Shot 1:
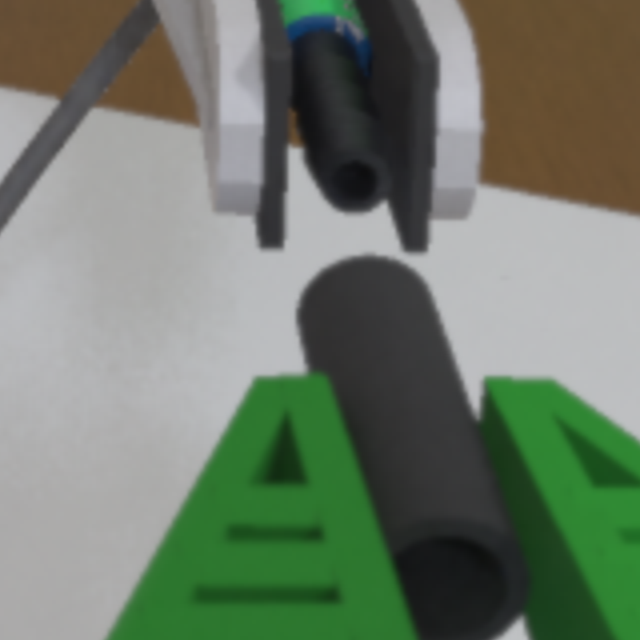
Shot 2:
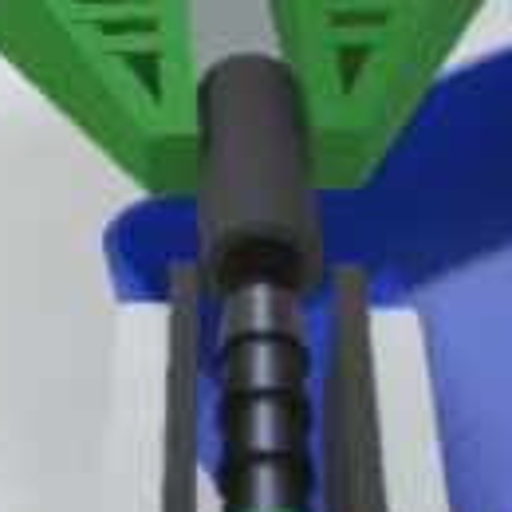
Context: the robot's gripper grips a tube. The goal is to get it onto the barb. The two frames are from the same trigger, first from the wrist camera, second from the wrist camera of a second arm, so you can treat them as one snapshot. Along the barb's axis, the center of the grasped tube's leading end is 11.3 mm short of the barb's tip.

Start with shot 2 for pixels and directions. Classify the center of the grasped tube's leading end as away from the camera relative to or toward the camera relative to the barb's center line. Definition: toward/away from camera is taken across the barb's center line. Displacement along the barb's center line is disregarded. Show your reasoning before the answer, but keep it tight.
Shot 2: leading end at (262, 271), barb at (261, 311)
Shot 1: leading end at (364, 312), barb at (355, 181)
Let g be the gap along the axis, d the offset away from shot 2's camera, and s the offset to the right in shot 2
s ≈ 0.1 mm
In shot 2 it looks 3.6 mm out along the axis: 0.7 g - 0.72 d = 3.6
In shot 1 it looks 10.0 mm out along the axis: 0.46 g + 0.83 d - 0.32 s = 10.0
Solving: g = 11.2 mm, d = 5.9 mm
Answer: away

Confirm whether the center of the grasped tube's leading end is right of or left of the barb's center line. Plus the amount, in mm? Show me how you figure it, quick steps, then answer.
Leading end at (262, 271), barb at (261, 311)
Gap along the axis ≈ 11.3 mm
Pushed straight on, it lands at (264, 359)
Its miss has a component of 1.6 px right
Scale that way ≈ 11.68 px/mm
Offset = 1.6 / 11.68 = 0.1 mm
Answer: right, 0.1 mm

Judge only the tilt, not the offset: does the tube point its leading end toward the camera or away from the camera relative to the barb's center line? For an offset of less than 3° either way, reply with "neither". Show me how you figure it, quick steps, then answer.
Leading end at (262, 271)
20 mm back along its center line: (252, 148)
If it were straight, that would be at (259, 136)
The difference has a component of 11.0 px away from the camera
At about 7.8 px/mm, that's 11.0 / 7.8 = 1.4 mm
Its rear end leans asin(1.4 / 20) = 4° that way, so its leading end points toward the camera
Answer: toward

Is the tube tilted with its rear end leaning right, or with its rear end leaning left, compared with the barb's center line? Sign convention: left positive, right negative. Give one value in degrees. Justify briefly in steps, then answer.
Leading end at (262, 271)
20 mm back along its center line: (252, 148)
If it were straight, that would be at (259, 136)
The difference has a component of 7.3 px left
At about 9.93 px/mm, that's 7.3 / 9.93 = 0.7 mm
Its rear end leans asin(0.7 / 20) = 2° that way, so its leading end points right
Answer: 2

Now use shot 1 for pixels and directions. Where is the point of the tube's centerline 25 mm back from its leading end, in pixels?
(429, 539)

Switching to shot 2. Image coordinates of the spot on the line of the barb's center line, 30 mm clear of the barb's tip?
(256, 97)

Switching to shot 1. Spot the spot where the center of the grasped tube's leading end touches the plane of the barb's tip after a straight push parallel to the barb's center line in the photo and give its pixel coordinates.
(346, 243)

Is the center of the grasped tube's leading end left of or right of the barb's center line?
left

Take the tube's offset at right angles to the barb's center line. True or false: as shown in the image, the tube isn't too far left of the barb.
False

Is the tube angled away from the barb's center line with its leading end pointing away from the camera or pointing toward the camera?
toward
